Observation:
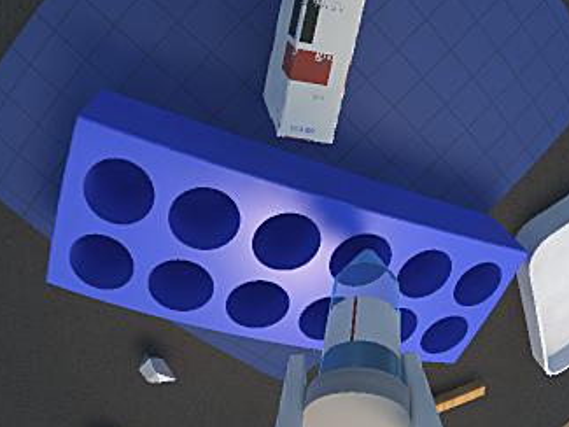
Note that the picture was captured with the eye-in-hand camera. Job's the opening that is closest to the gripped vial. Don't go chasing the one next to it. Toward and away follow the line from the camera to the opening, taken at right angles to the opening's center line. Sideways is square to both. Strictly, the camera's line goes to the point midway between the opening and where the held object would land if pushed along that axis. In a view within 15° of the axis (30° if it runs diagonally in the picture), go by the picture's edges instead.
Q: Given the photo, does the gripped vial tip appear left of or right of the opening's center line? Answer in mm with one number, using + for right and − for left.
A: +4

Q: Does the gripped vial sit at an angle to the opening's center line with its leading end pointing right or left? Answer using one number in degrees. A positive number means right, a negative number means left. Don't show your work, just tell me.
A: +17

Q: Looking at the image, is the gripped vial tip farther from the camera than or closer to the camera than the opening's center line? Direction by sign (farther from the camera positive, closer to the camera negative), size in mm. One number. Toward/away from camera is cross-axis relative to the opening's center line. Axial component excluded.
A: -8

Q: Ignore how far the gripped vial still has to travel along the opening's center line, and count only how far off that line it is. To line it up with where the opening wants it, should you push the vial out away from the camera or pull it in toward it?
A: Push out
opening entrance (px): [361, 261]
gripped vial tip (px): [367, 255]
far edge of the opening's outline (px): [372, 282]
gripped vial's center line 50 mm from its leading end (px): [361, 347]
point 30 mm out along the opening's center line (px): [384, 306]
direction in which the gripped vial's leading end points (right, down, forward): [0.12, -0.32, 0.94]
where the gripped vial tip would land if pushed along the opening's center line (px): [362, 244]
